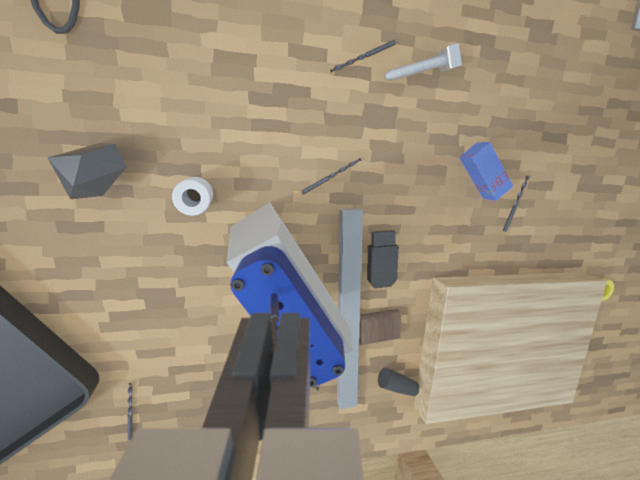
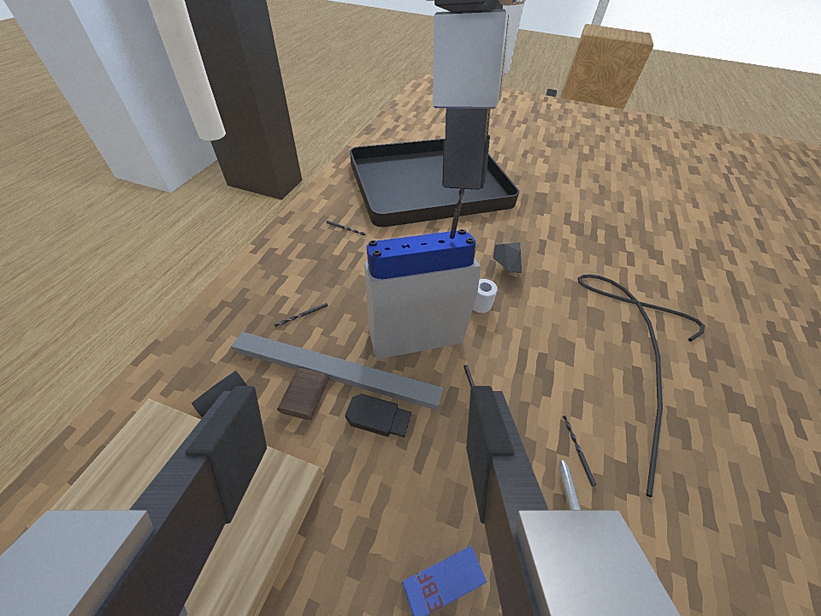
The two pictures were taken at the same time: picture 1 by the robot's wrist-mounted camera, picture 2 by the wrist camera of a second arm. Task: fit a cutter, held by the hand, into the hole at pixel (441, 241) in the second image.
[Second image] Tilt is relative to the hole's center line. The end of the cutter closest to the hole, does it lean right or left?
It leans left.

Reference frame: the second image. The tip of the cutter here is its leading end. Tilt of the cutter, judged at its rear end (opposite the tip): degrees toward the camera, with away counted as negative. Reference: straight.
9°

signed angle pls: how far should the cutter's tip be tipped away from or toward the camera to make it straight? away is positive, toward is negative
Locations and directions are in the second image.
-9°

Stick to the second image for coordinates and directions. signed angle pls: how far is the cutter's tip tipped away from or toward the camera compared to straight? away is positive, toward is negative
+9°

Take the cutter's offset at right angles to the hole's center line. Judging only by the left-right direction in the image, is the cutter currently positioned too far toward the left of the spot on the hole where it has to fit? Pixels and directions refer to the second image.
No
